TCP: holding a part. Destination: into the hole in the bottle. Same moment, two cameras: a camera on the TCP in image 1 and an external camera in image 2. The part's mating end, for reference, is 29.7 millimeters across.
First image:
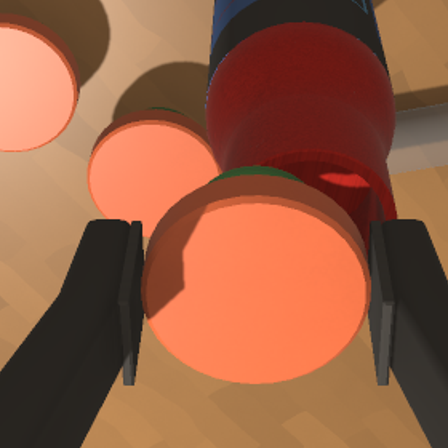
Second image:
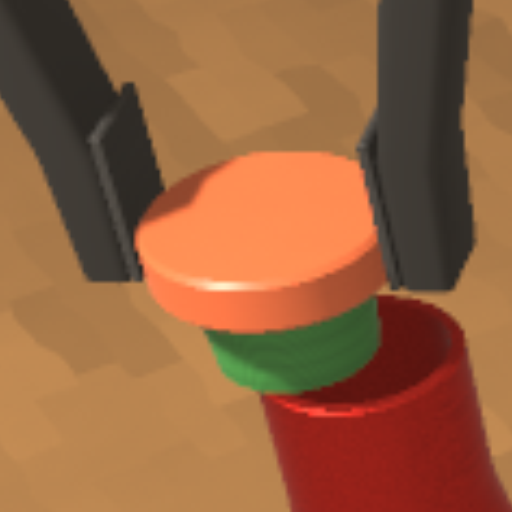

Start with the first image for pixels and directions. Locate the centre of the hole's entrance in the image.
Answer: [308, 227]

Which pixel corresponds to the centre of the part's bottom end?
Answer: [255, 225]

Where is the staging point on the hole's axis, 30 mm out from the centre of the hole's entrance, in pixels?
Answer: [315, 318]

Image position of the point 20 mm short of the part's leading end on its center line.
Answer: [256, 283]

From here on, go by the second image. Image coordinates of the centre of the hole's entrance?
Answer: [359, 352]

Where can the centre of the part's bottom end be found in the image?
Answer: [299, 346]

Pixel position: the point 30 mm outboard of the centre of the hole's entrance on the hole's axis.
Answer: [318, 189]

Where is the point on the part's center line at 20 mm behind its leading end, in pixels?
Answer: [271, 240]

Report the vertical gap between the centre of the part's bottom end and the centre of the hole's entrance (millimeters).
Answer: 0.2 mm

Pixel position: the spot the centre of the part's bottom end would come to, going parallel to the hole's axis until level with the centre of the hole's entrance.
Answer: [299, 347]

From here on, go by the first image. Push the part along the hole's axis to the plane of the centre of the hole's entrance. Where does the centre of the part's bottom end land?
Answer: [255, 224]

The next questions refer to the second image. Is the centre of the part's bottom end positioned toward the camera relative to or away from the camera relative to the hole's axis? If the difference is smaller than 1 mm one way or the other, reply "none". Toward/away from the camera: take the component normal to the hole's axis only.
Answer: away

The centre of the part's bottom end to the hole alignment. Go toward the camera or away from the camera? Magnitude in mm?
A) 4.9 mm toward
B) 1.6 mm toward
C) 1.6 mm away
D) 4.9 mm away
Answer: A
